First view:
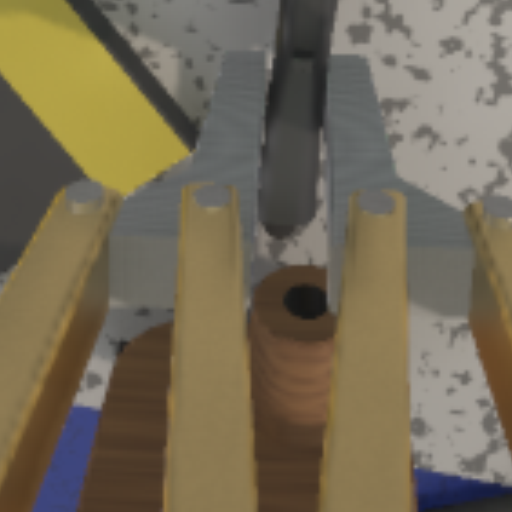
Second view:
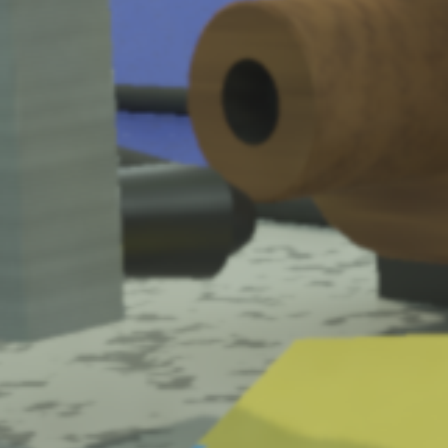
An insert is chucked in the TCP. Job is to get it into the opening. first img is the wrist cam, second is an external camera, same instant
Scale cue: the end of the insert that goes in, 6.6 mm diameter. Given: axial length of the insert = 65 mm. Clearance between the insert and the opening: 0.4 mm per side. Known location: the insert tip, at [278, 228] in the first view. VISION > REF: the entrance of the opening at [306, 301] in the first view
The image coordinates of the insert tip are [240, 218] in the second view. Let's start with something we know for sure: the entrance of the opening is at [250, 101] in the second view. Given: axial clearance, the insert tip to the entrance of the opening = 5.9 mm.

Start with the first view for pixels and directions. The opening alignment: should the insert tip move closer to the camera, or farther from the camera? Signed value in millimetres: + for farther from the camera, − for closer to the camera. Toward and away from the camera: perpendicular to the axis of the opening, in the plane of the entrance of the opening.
-8.5
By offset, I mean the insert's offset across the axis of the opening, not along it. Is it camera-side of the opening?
No.
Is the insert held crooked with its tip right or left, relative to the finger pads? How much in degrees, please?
Left, 4 deg
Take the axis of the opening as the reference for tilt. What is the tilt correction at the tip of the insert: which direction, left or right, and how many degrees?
Right, 3°
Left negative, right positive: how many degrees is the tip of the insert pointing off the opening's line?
-3°
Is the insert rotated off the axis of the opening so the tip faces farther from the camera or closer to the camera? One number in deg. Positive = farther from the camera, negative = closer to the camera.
5
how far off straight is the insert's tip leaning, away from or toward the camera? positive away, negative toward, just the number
+5°
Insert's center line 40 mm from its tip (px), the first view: [306, 15]
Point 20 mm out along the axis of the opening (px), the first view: [315, 188]
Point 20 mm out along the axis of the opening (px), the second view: [50, 127]
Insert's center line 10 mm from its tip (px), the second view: [135, 224]
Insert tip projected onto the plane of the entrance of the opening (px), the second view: [296, 209]
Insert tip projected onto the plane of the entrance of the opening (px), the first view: [276, 260]
